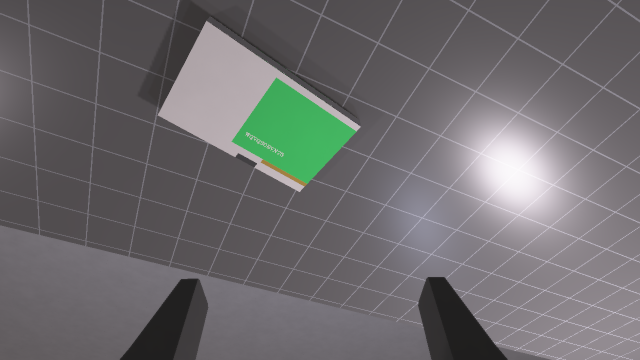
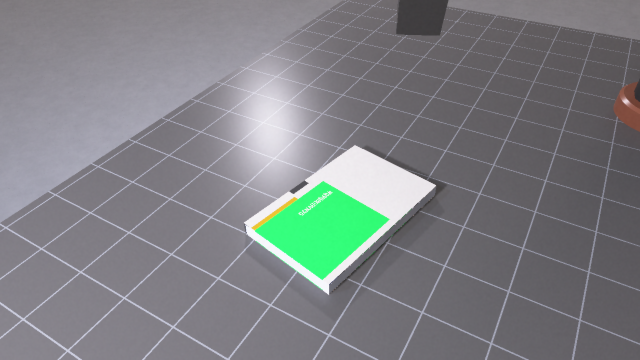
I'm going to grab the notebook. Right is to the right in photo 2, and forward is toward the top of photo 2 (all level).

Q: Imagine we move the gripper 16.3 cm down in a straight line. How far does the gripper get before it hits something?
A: All the way
